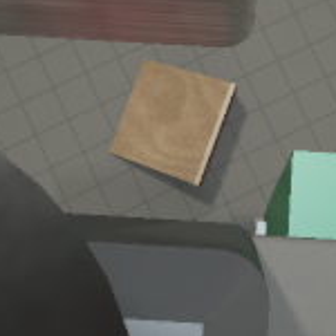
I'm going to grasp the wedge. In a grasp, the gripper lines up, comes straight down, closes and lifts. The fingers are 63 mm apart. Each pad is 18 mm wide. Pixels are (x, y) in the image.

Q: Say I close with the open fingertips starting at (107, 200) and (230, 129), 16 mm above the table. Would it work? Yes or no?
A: No
